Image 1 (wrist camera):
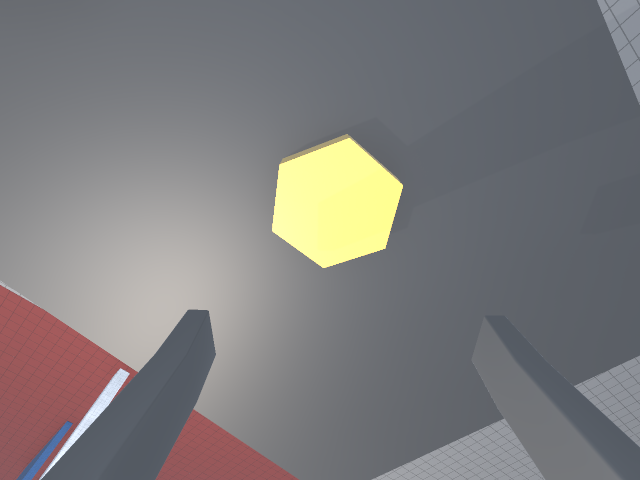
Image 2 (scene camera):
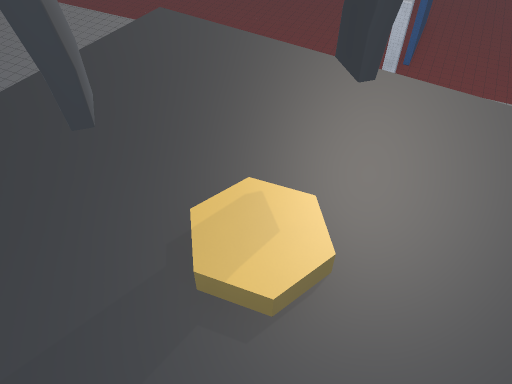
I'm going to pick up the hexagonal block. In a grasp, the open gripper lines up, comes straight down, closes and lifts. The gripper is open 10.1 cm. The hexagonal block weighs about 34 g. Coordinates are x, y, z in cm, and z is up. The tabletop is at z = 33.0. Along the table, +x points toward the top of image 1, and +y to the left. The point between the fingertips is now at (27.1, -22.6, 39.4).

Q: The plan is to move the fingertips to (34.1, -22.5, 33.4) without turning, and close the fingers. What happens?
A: It slips out as the fingers close.
